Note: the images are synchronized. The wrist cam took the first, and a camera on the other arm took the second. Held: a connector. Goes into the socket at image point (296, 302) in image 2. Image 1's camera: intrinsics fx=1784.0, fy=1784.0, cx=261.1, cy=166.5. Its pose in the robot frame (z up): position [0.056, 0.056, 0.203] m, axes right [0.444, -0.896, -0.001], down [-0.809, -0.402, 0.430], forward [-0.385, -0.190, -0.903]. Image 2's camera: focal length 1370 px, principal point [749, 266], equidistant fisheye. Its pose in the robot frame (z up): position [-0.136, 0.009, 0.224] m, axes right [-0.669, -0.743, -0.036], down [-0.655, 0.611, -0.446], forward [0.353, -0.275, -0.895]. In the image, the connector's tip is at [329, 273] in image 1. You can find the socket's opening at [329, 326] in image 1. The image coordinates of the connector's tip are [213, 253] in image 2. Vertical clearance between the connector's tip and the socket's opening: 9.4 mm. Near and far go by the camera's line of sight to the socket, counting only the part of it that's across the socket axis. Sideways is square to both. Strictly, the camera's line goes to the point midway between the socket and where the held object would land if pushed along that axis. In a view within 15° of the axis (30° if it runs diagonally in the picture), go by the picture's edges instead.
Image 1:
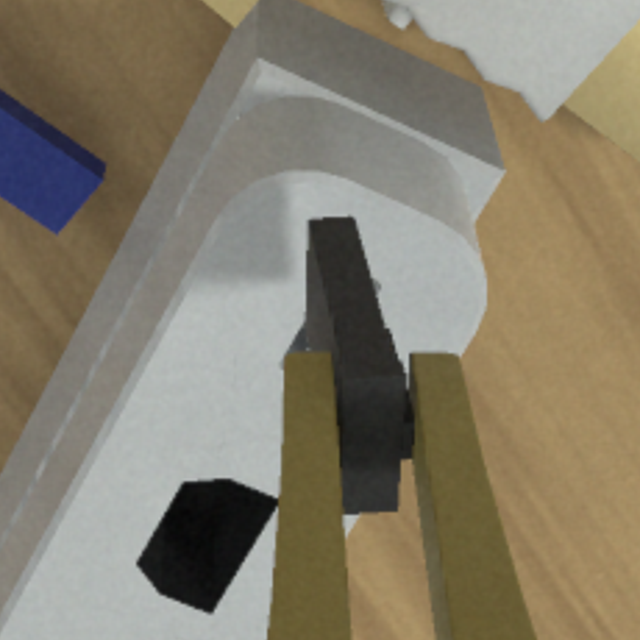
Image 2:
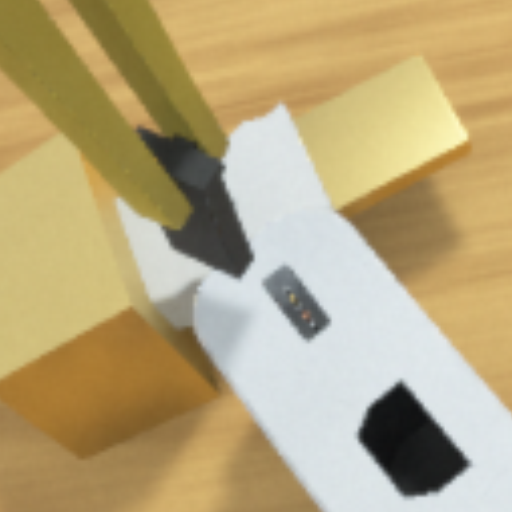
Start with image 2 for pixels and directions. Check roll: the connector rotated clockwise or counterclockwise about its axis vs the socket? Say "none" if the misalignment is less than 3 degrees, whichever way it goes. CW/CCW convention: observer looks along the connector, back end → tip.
Counterclockwise

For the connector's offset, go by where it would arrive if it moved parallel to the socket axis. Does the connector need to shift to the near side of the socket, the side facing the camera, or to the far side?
near

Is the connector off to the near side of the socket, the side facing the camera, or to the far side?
far

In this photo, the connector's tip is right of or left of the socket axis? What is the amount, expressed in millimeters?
Left, 5.3 mm

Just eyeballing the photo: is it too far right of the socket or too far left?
It's too far left.

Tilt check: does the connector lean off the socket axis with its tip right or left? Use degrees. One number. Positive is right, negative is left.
-8

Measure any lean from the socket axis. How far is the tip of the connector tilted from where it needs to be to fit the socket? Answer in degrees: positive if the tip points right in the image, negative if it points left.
-8°

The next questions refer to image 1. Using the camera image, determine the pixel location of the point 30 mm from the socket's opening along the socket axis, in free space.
[341, 502]

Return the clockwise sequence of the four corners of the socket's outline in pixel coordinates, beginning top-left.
[338, 263], [384, 283], [321, 387], [276, 368]

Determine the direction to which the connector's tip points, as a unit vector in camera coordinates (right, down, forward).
[-0.11, -0.52, 0.85]

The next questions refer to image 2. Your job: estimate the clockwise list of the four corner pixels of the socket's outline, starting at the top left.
[259, 282], [286, 261], [333, 322], [306, 343]

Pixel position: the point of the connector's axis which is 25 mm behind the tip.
[171, 158]

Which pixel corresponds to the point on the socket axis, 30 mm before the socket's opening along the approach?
[224, 206]

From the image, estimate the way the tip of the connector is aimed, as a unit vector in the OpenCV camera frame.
[-0.10, 0.50, 0.86]

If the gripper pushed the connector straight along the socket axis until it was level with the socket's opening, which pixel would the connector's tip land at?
[235, 281]

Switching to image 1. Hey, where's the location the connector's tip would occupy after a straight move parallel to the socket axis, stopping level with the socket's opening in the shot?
[326, 227]

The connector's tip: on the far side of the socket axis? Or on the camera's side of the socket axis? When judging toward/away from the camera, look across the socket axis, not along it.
Camera's side

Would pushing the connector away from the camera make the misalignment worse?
No
